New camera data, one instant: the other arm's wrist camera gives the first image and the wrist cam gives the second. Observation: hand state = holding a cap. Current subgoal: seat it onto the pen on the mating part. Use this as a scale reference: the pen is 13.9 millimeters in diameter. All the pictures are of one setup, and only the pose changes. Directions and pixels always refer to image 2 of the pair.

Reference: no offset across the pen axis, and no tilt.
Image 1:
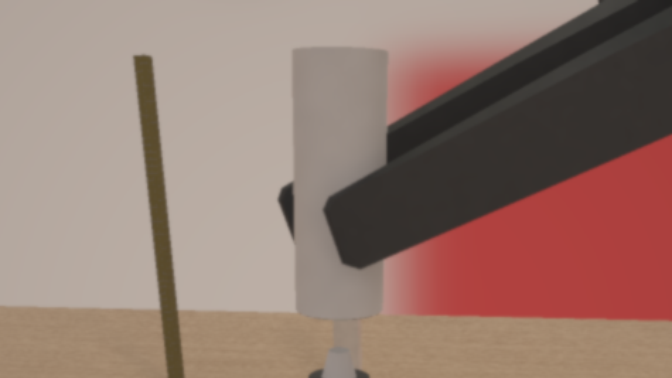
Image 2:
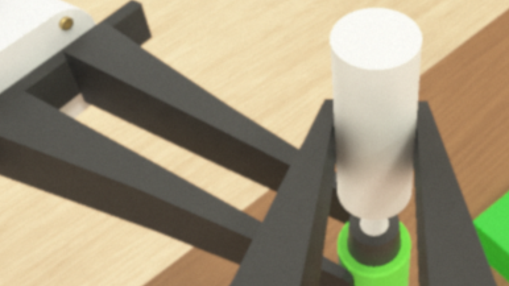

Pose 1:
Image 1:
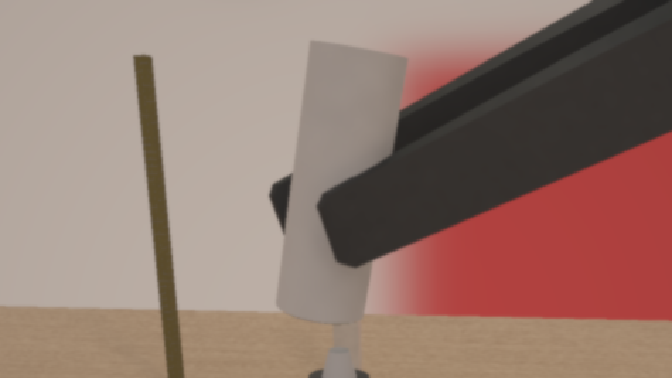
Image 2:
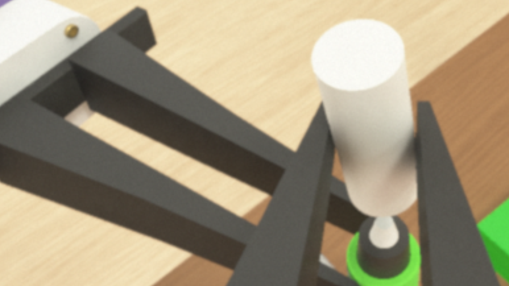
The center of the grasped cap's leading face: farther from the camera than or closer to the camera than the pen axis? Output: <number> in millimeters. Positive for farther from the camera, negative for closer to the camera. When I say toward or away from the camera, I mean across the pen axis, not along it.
+4.4
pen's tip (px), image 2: (384, 222)

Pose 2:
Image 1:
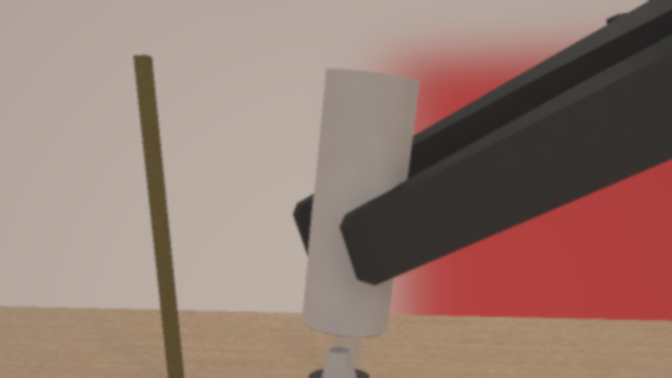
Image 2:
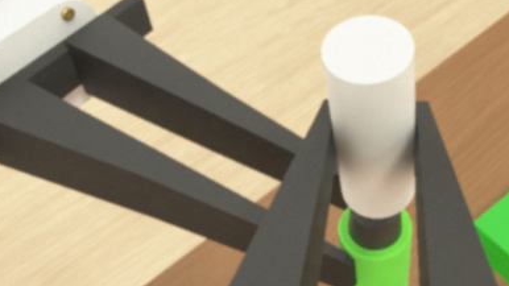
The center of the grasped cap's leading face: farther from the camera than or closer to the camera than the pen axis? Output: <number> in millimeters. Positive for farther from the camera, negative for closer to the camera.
-1.6
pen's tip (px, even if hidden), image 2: (375, 192)

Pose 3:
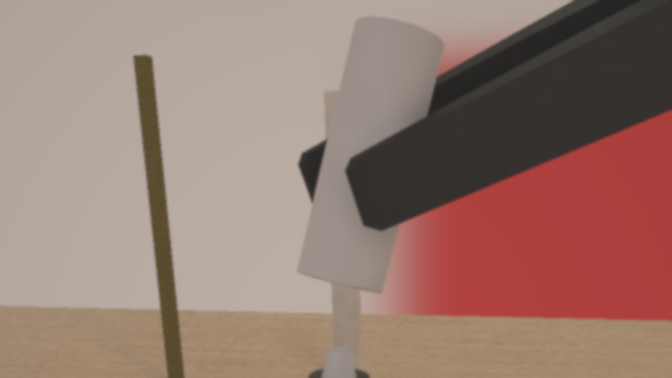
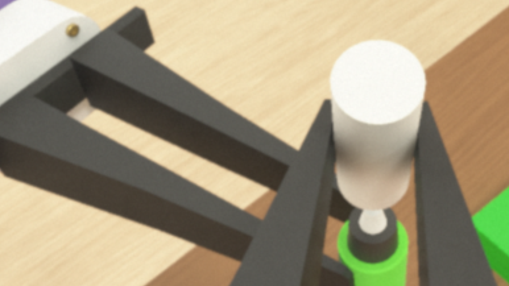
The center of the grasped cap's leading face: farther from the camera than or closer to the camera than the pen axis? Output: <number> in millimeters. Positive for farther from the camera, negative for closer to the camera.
-0.1
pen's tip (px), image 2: (373, 209)

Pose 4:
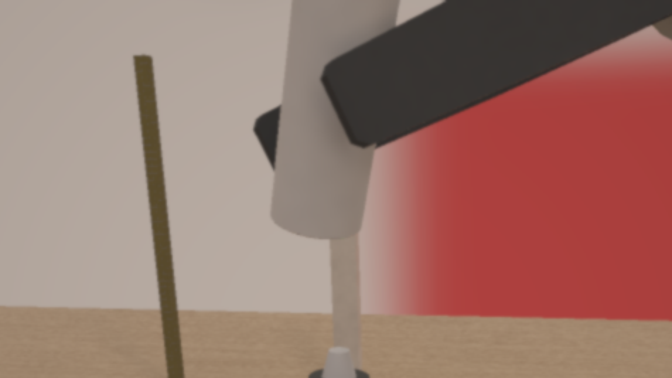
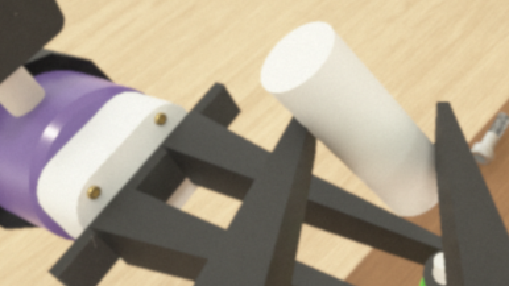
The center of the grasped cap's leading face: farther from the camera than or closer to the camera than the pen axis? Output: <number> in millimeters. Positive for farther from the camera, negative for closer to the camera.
+4.7
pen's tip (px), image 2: (442, 260)

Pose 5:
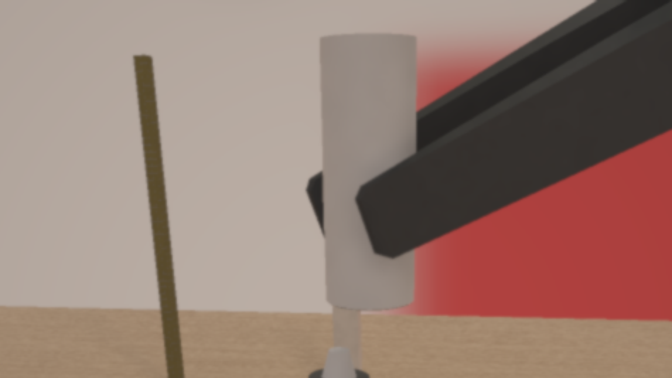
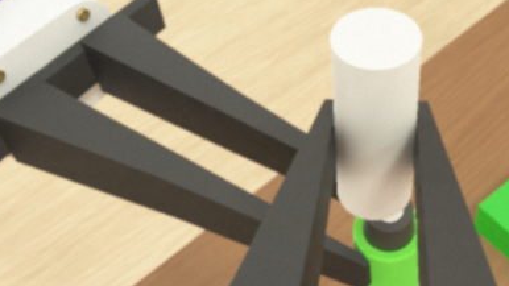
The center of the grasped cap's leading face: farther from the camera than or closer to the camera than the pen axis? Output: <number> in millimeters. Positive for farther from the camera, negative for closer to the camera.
-4.9
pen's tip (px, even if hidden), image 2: (389, 197)
